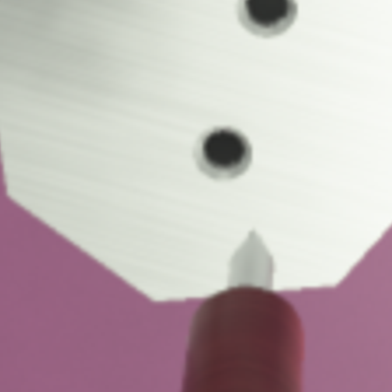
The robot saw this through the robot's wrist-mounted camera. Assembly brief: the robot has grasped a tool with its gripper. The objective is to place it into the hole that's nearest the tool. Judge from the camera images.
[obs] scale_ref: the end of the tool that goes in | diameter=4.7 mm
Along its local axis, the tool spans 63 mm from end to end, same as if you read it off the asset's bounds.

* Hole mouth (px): [222, 153]
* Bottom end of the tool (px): [254, 232]
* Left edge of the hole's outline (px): [201, 150]
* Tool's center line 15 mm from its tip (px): [248, 303]
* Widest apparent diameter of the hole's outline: 43 px
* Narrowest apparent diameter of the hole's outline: 40 px
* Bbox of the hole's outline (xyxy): [201, 133, 244, 173]
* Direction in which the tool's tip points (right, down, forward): [-0.01, -0.36, 0.93]
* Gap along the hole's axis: 25.5 mm
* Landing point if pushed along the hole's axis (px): [264, 140]
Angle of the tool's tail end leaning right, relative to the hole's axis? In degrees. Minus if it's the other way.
1
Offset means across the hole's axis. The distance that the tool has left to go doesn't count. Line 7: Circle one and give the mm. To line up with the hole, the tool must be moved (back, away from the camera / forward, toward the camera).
Back, away from the camera, 2.3 mm
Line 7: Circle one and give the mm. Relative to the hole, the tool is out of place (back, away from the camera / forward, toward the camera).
Forward, toward the camera, 2.3 mm
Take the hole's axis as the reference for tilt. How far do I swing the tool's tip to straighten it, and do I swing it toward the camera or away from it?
3°, away from the camera
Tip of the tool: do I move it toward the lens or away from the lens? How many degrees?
Away from the lens, 3°
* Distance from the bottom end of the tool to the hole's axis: 5.3 mm
